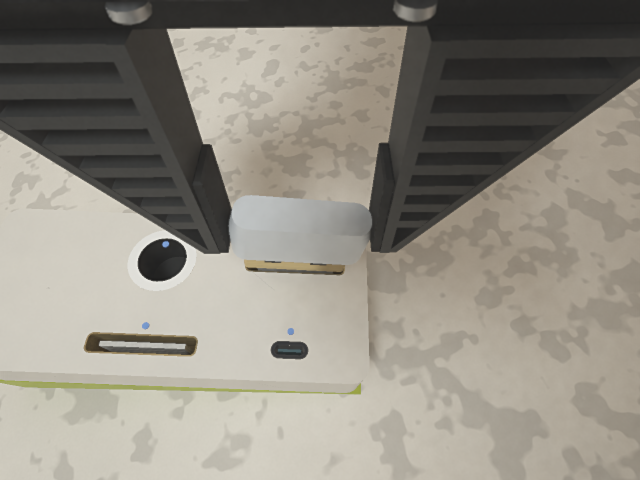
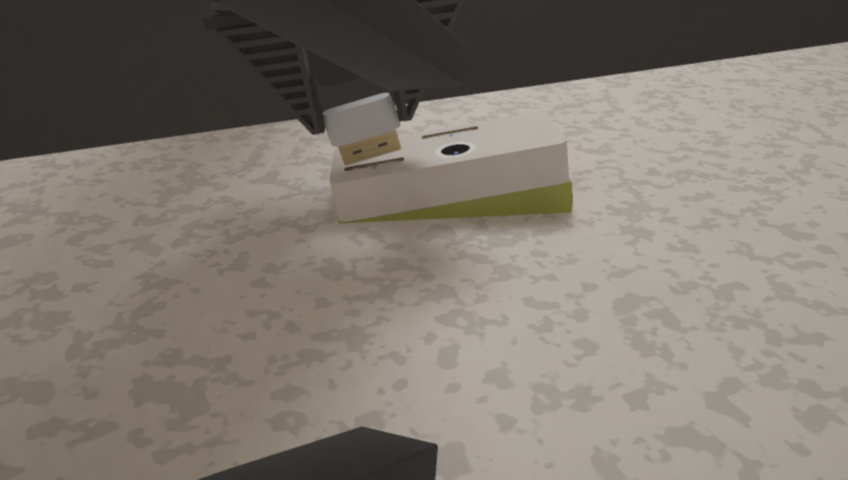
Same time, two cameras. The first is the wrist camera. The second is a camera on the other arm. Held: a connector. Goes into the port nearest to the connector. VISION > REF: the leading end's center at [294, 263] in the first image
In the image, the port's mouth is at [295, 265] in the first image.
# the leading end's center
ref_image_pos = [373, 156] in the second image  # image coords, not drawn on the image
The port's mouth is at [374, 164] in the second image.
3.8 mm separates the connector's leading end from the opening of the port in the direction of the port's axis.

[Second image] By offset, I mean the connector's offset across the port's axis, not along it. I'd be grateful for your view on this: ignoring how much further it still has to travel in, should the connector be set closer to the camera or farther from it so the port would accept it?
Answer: closer

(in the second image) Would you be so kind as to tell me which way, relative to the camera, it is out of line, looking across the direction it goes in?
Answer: Away from the camera
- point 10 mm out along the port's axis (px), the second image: [370, 145]
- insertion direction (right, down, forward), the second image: [0.16, 0.86, 0.48]
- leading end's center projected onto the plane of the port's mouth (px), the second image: [374, 163]

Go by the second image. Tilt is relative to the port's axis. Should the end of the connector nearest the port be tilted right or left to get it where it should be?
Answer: left

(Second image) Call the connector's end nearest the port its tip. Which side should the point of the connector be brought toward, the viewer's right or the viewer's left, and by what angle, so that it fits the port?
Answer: The viewer's left, 6°
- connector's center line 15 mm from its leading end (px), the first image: [298, 240]

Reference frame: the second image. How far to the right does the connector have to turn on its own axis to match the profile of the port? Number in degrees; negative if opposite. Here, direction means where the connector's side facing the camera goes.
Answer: -2

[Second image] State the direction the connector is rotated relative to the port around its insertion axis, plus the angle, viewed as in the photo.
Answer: counterclockwise, 2°
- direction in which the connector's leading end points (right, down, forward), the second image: [0.26, 0.85, 0.47]
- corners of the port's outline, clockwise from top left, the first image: [247, 255], [343, 260], [343, 274], [246, 270]
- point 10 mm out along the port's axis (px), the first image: [294, 251]
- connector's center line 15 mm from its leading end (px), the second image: [364, 129]
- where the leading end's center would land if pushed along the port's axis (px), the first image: [294, 268]

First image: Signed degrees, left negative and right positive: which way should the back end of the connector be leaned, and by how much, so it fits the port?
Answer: -6°

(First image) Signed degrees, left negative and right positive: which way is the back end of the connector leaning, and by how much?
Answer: +6°
